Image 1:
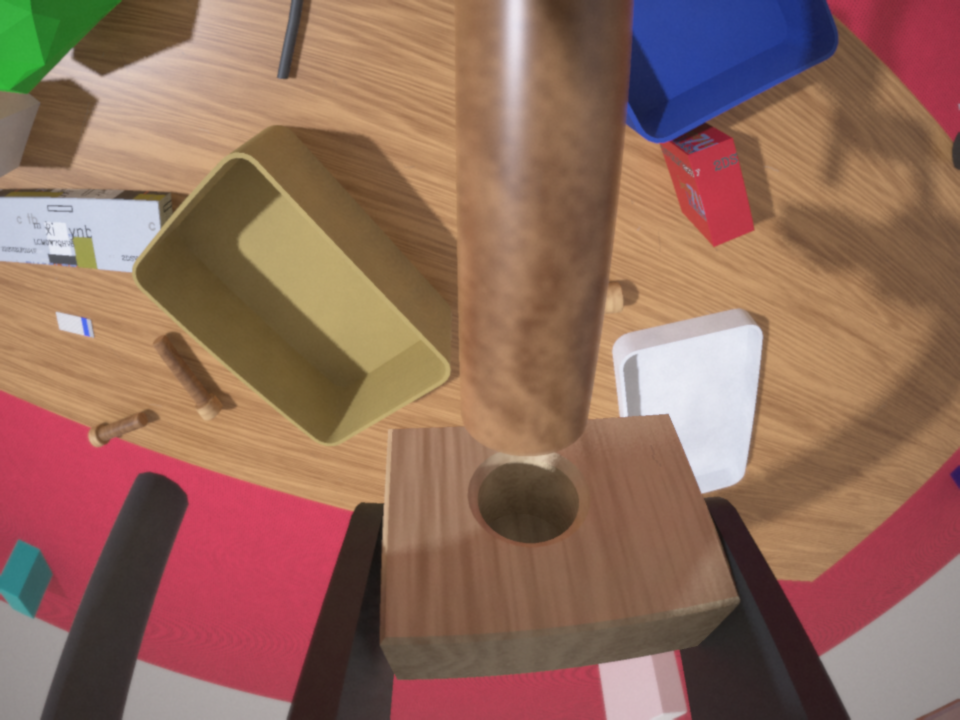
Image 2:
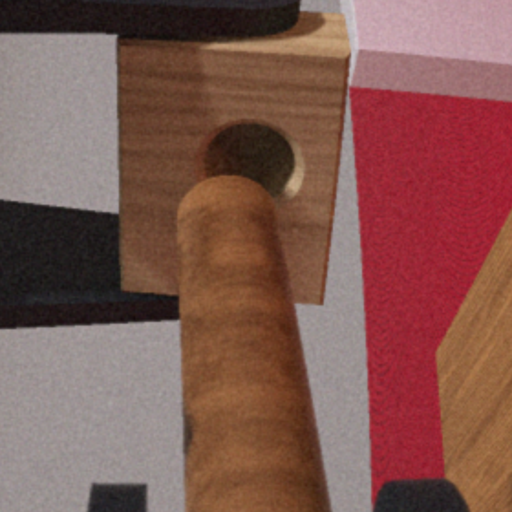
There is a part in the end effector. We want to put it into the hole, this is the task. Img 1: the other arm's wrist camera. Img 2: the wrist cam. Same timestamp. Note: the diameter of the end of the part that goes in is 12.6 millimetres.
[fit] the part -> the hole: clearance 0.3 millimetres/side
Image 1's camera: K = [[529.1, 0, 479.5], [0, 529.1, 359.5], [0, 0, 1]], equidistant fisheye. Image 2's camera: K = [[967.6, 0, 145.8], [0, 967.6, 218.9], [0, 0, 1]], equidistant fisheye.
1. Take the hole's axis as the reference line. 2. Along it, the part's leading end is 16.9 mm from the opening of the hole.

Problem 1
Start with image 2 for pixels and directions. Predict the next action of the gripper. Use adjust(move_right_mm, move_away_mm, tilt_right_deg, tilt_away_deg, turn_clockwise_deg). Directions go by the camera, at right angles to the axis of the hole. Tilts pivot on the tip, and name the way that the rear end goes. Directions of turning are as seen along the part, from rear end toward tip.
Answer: adjust(2.5, 2.2, -7, 0, 0)

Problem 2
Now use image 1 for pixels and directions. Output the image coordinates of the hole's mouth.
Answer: (529, 493)

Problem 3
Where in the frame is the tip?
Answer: (523, 419)

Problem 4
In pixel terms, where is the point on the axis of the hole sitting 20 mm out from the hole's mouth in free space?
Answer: (545, 379)

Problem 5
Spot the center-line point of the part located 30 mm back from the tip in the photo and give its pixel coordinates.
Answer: (541, 106)

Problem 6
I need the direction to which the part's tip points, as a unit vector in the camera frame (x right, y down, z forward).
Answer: [0.00, 0.83, 0.56]

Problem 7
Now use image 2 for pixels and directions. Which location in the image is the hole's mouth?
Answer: (249, 168)

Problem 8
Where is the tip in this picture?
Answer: (226, 214)

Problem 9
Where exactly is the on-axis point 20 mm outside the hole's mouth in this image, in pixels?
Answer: (243, 244)

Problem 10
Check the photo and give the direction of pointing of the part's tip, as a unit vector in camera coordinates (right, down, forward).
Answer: [0.01, -0.52, 0.85]

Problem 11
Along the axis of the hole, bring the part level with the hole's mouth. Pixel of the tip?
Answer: (232, 153)

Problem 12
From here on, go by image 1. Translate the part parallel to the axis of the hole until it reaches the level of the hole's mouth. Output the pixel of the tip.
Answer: (514, 510)
